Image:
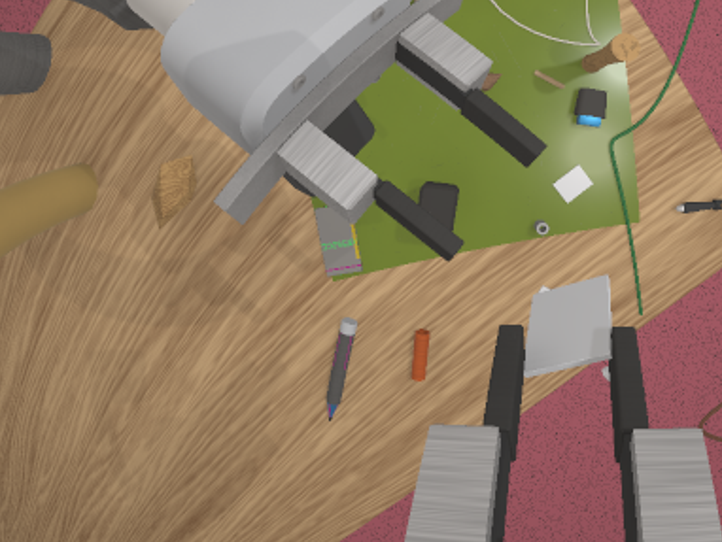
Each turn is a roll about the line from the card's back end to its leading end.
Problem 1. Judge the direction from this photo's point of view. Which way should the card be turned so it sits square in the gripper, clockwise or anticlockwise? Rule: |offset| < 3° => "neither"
Clockwise

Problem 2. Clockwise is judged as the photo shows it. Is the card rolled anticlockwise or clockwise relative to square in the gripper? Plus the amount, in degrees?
Anticlockwise, 22°
